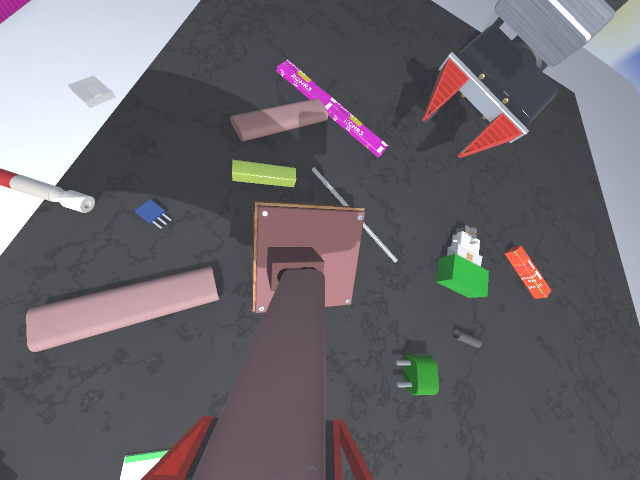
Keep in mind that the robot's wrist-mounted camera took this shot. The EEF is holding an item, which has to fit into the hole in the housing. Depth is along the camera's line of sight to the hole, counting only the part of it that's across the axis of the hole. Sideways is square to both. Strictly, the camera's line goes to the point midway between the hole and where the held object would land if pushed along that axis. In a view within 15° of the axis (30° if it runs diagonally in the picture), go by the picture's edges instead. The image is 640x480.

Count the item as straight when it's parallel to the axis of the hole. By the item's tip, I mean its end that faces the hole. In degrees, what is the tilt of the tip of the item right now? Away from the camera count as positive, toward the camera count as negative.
+10°
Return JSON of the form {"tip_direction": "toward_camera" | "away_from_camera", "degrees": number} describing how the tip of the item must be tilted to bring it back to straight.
{"tip_direction": "toward_camera", "degrees": 10}
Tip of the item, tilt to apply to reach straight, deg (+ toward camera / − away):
10°
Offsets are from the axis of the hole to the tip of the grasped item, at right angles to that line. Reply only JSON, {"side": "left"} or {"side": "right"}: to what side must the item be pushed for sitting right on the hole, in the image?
{"side": "left"}
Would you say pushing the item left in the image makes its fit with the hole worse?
No
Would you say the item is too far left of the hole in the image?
No
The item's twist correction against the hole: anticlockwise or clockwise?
The twist correction is clockwise.
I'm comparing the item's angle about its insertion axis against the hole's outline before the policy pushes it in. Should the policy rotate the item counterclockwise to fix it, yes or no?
No.
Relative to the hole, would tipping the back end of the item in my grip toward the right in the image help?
Yes
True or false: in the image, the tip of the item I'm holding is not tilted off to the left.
True
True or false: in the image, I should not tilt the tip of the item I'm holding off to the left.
False
